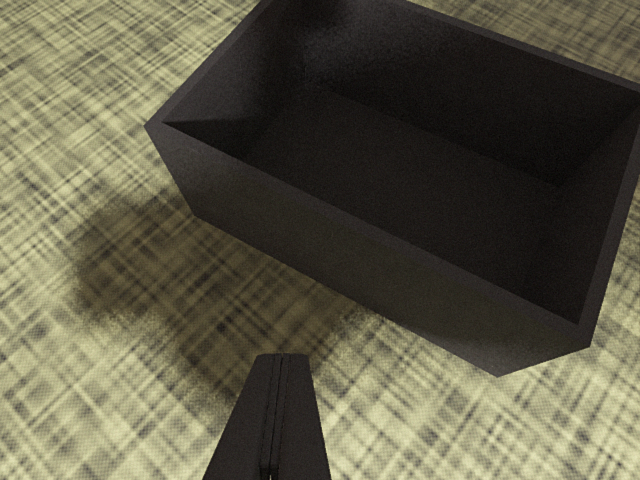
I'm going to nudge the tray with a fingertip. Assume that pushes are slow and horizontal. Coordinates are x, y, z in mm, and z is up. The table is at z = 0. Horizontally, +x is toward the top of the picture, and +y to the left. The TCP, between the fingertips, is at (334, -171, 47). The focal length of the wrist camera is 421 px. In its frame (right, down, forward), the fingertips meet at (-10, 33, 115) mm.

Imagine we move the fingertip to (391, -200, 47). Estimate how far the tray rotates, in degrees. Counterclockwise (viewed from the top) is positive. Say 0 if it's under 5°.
0
